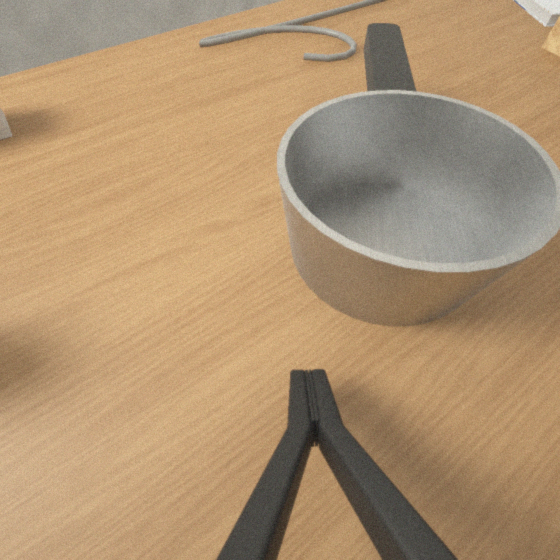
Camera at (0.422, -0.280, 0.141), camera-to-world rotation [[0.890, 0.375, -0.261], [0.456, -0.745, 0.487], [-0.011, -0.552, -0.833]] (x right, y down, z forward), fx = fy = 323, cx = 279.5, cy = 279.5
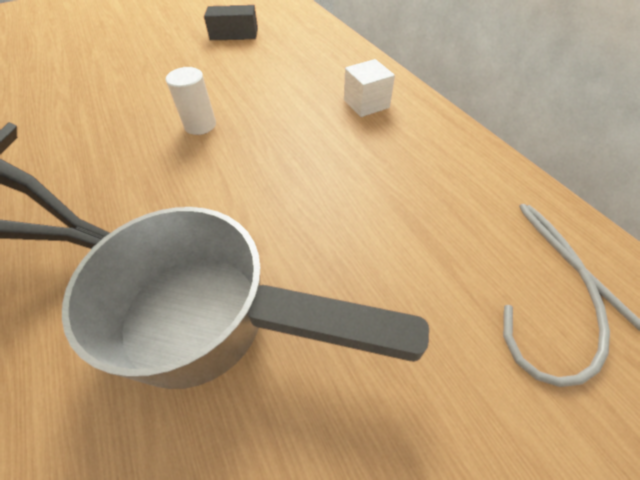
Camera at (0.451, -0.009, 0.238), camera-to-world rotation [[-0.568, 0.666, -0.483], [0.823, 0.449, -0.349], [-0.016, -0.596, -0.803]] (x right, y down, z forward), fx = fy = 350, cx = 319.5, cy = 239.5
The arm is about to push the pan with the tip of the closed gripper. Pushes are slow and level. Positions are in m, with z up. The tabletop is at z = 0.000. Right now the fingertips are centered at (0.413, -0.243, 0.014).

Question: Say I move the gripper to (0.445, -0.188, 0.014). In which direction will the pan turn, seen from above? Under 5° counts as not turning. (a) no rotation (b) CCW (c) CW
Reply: b
